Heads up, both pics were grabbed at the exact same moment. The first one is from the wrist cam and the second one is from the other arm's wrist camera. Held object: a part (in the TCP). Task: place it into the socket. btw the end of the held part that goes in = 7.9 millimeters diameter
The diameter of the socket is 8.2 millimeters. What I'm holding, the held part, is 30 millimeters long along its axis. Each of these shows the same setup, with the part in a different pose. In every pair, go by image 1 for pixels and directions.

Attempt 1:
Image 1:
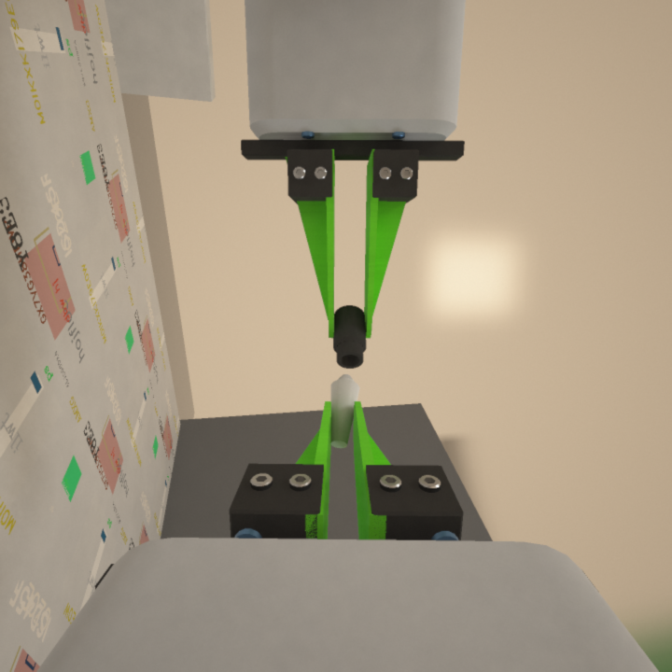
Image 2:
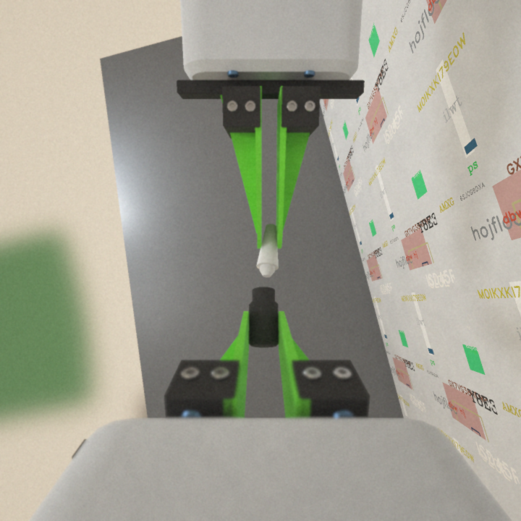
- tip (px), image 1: (346, 377)
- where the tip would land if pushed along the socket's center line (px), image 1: (346, 361)
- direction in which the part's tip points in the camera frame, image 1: [0.10, -0.75, 0.65]

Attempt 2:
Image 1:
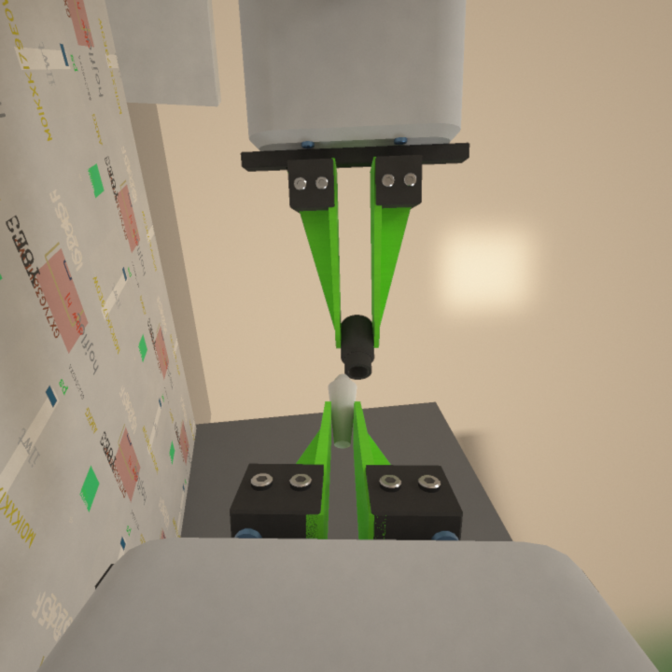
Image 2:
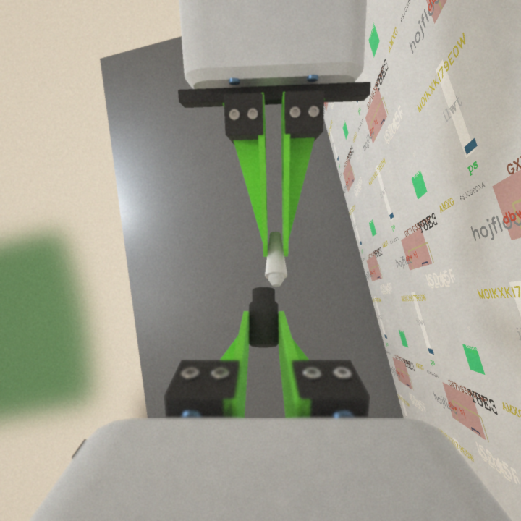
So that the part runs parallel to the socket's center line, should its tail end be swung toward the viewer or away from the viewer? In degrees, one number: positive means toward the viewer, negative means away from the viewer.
0
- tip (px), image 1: (342, 376)
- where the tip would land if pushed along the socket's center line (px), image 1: (342, 371)
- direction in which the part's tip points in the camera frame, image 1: [0.01, -0.76, 0.66]
